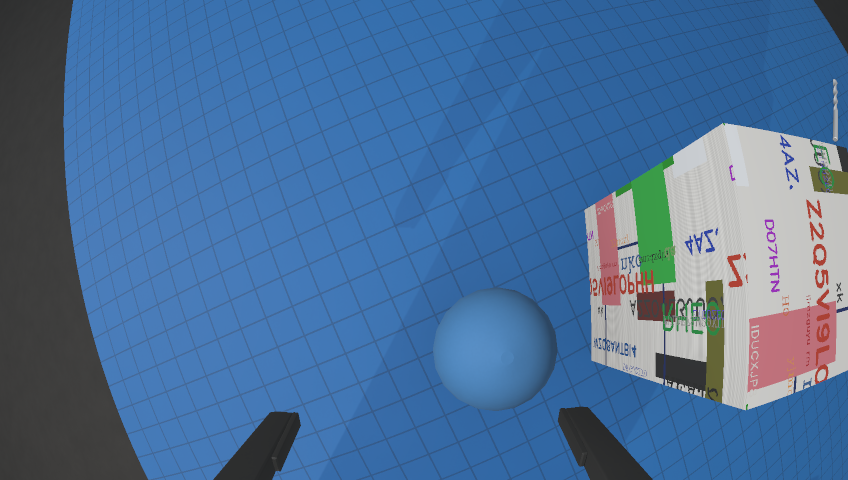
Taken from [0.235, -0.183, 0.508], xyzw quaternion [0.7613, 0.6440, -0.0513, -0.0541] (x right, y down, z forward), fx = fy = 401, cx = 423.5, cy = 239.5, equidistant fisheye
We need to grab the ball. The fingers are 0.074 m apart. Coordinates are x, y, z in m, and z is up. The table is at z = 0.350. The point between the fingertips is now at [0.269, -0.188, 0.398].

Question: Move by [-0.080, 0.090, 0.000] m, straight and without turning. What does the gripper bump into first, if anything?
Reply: The box
